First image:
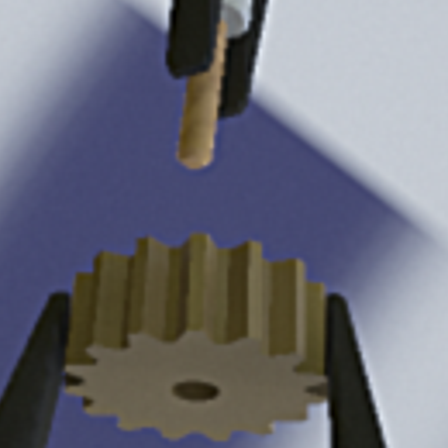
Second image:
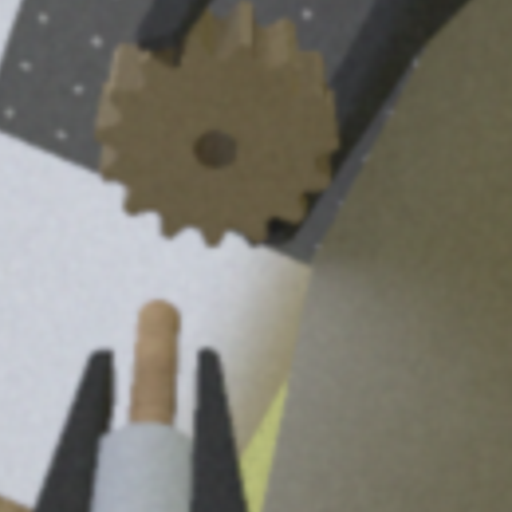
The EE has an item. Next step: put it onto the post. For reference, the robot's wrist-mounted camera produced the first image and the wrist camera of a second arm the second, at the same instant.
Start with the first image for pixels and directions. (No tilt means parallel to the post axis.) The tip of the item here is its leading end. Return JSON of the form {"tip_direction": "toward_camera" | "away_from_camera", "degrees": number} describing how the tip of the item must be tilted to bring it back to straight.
{"tip_direction": "toward_camera", "degrees": 3}

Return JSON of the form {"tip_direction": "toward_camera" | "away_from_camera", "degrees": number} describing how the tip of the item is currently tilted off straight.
{"tip_direction": "away_from_camera", "degrees": 3}

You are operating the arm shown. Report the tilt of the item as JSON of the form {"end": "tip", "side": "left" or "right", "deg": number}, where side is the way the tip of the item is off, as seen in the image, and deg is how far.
{"end": "tip", "side": "left", "deg": 3}

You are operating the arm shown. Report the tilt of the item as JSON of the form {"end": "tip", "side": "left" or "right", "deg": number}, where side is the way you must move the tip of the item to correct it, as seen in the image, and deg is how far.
{"end": "tip", "side": "right", "deg": 3}

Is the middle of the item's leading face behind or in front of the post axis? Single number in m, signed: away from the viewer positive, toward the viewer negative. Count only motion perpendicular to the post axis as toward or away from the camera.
-0.010

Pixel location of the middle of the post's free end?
(193, 162)

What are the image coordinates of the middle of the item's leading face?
(199, 300)

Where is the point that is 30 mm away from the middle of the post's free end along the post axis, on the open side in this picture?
(169, 351)

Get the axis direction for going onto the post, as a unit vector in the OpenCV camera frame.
[0.07, -0.82, 0.57]

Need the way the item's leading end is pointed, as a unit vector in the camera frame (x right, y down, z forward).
[0.01, -0.80, 0.60]

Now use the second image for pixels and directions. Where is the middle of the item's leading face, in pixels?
(215, 149)

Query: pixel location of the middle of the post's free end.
(159, 312)

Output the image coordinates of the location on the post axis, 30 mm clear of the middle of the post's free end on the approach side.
(168, 187)

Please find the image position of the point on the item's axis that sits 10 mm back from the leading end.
(217, 111)

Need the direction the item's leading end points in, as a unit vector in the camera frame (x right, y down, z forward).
[0.00, 0.54, -0.84]

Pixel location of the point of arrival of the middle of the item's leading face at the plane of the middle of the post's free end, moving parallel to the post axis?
(214, 258)

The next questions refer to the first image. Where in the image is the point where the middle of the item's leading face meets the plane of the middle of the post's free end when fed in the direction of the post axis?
(219, 128)

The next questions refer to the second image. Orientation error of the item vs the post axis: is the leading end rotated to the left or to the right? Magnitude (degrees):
0°
